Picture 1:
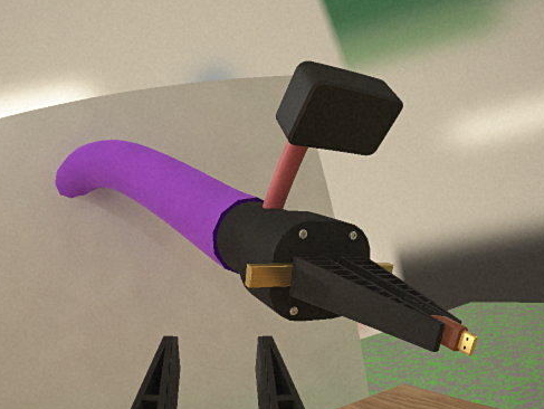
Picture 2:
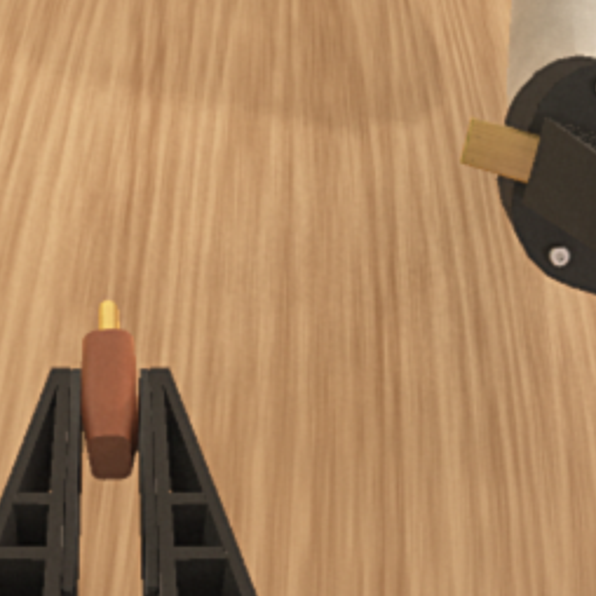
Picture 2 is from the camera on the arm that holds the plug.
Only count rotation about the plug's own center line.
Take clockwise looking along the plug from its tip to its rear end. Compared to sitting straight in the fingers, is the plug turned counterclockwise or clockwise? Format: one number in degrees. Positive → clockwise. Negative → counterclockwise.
+5
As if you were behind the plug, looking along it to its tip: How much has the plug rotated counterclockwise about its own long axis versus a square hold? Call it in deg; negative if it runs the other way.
+5
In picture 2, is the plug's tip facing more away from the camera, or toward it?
away
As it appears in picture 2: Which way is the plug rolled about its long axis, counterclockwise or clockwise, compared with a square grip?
counterclockwise
